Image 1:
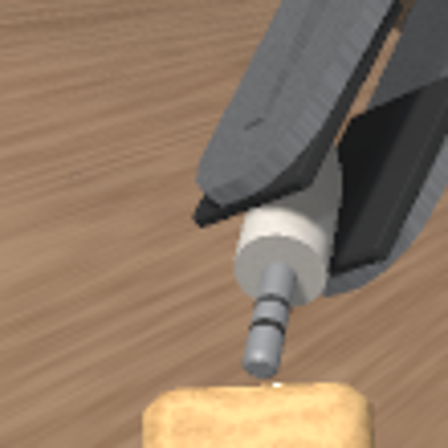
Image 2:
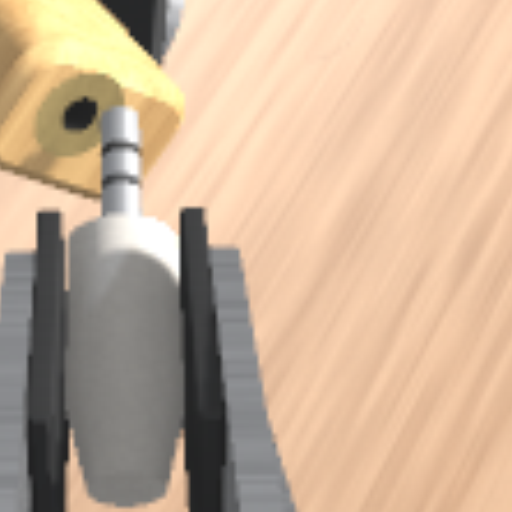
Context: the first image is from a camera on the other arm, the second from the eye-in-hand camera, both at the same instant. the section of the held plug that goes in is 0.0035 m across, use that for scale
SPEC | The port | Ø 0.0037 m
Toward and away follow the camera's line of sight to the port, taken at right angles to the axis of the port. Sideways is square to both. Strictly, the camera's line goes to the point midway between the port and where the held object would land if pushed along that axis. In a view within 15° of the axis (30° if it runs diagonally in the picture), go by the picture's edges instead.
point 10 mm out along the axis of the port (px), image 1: [276, 297]
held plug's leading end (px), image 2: [119, 114]
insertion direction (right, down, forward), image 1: [0.05, 0.97, -0.24]
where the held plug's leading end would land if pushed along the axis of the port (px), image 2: [108, 101]
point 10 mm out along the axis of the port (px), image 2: [132, 178]
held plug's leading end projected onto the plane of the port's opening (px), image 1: [260, 391]
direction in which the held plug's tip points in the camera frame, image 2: [-0.01, -0.81, 0.59]
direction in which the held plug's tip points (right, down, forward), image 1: [-0.13, 0.73, -0.67]
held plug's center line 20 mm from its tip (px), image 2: [123, 306]
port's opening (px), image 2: [79, 115]
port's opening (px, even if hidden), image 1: [281, 397]

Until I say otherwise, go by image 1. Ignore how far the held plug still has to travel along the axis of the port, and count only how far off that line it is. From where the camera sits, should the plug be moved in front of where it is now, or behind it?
behind

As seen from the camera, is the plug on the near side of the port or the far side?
near

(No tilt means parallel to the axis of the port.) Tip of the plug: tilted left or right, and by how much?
Left by 10°

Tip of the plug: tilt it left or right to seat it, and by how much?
Right by 10°

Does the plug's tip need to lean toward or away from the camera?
It needs to lean away from the camera.

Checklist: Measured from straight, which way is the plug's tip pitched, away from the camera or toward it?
The tip is pitched 29° toward the camera.
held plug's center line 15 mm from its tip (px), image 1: [281, 266]
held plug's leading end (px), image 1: [259, 369]
